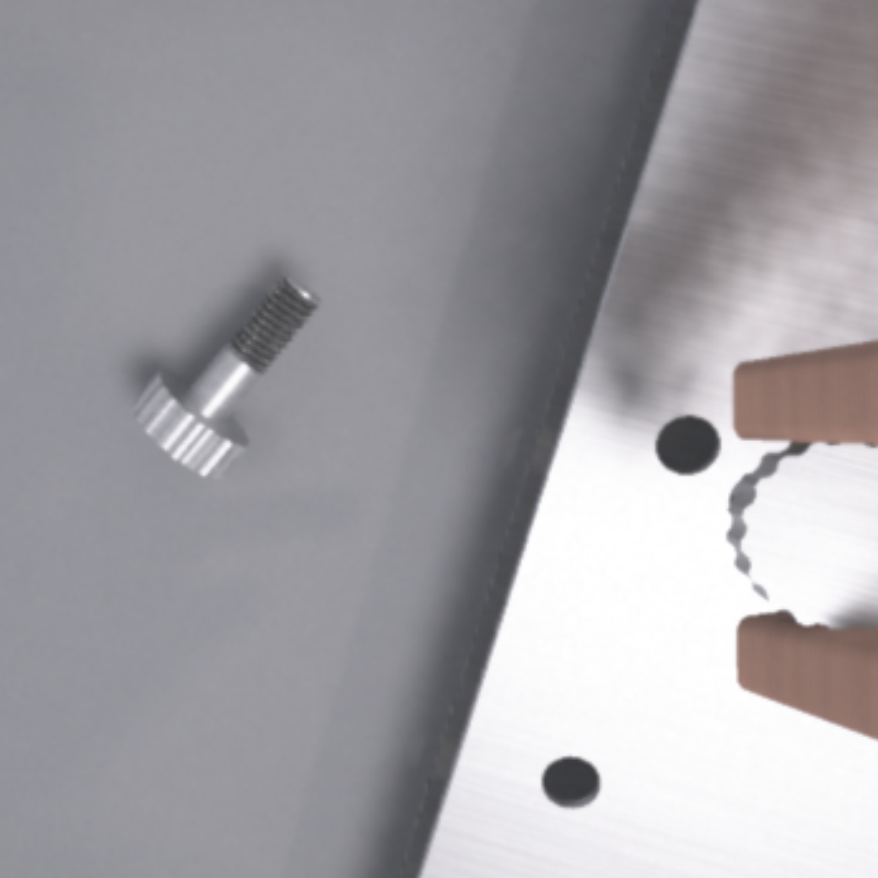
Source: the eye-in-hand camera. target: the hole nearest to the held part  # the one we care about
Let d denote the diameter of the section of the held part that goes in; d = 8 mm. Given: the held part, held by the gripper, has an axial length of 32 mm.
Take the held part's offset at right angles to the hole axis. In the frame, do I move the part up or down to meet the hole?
up
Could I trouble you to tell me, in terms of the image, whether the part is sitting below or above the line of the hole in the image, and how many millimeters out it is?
Below, 1.0 mm
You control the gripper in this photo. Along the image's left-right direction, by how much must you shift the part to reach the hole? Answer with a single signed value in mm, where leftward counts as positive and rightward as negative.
+2.9 mm
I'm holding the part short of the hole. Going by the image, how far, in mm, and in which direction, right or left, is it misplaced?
2.9 mm, right
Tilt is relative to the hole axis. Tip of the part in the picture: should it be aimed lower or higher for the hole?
higher
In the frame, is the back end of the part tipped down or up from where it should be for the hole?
up
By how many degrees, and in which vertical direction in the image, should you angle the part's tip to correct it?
9° up
